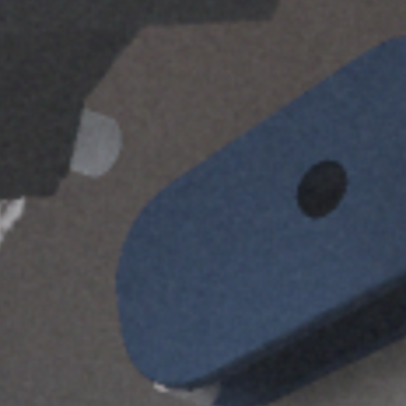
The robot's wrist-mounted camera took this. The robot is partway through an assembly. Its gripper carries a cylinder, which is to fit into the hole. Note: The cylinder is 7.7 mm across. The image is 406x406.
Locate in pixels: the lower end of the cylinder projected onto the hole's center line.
(121, 87)
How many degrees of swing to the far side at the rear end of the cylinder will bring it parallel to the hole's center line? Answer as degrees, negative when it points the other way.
+5
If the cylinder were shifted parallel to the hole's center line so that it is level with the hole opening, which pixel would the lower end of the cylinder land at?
(301, 242)
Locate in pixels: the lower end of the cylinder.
(98, 146)
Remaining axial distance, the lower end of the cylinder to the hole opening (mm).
38.8 mm
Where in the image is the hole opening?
(321, 189)
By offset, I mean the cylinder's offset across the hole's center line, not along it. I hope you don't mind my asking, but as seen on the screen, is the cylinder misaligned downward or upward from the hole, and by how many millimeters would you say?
Downward, 7.9 mm
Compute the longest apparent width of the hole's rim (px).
62
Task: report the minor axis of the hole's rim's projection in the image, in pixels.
46
